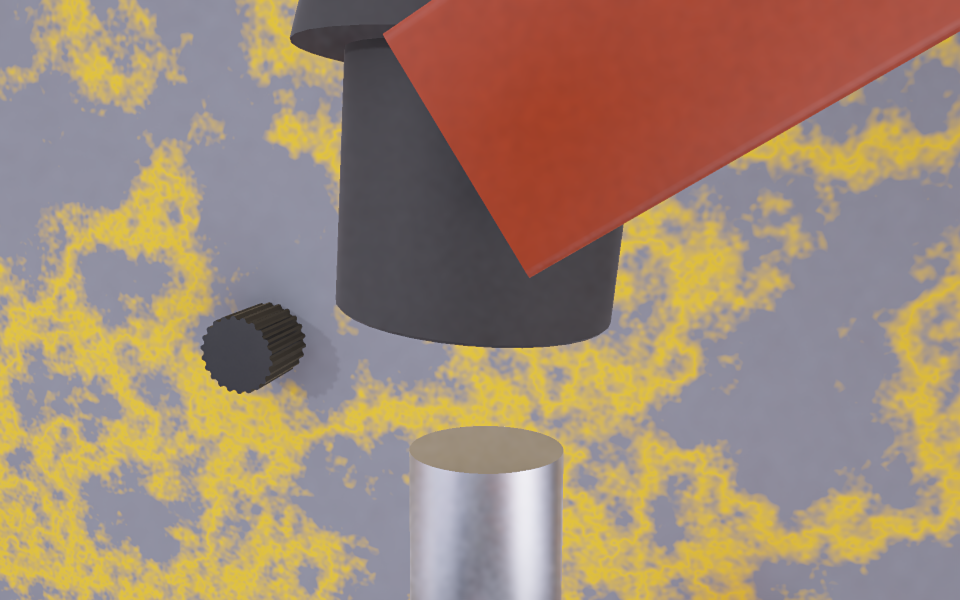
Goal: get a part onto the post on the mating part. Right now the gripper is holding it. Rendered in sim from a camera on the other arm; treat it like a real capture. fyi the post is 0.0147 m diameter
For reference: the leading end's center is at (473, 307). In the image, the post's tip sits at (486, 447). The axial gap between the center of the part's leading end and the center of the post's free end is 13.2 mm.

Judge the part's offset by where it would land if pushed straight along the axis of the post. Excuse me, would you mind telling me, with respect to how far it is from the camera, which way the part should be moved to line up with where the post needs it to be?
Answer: Nearer the camera

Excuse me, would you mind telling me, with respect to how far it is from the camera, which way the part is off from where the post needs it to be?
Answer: Too far from the camera

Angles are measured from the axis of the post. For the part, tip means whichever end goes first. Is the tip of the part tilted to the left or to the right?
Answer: The tip is tilted to the left.

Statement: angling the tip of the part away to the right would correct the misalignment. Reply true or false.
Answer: true
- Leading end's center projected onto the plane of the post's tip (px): (473, 441)

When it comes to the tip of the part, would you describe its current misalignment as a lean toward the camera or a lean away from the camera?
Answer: Away

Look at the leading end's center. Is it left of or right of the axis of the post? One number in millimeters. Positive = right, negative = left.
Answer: -1.3

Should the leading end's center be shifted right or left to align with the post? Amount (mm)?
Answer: Right, 1.3 mm
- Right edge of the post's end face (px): (562, 447)
